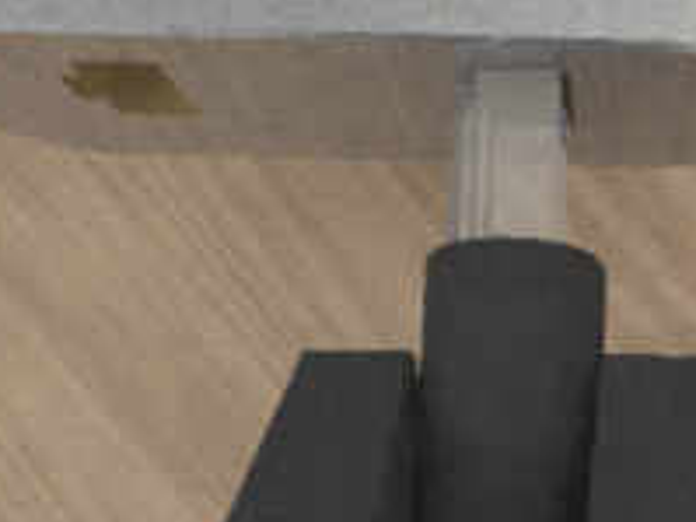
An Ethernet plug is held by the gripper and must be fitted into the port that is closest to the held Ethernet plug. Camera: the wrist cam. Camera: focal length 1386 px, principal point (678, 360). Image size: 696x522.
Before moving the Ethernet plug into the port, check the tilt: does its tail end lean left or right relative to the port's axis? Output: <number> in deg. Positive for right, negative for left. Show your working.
Tip at (524, 93)
30 mm back along its center line: (511, 442)
If it were straight, that would be at (511, 442)
The difference has a component of 0.3 px left
At about 12.33 px/mm, that's 0.3 / 12.33 = 0.0 mm
Its tail end leans asin(0.0 / 30) = 0° that way
Answer: 0
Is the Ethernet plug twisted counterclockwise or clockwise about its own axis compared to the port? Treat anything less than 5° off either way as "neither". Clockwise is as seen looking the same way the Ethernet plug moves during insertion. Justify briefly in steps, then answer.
Across its tip, its midline runs from (473, 93) to (575, 94)
Matched to the port, that would run from (472, 92) to (575, 95)
So it's rolled about 2° counterclockwise
Answer: neither
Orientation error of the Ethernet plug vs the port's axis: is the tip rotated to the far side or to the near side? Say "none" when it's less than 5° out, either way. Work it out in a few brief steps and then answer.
If it were straight, the Ethernet plug would be seen about 69° from end-on
It's seen about 68° from end-on
Its tail end leans 69 - 68 = 1° to the near side, so its tip points to the far side
Answer: none
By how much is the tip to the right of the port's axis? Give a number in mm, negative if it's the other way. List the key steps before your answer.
Tip at (524, 93), port at (530, 100)
Gap along the axis ≈ 0.2 mm
Pushed straight in, it lands at (524, 91)
Its miss has a component of 6.6 px left
Scale that way ≈ 11.65 px/mm
Offset = 6.6 / 11.65 = 0.6 mm
Answer: -0.6
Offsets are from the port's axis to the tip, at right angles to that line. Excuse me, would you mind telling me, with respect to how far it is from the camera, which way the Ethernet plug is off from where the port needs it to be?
Too near the camera
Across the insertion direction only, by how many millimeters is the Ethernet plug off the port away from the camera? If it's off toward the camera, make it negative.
-1.9 mm
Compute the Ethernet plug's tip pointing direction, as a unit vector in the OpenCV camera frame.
[0.01, -0.98, 0.19]
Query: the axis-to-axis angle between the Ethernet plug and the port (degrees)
0
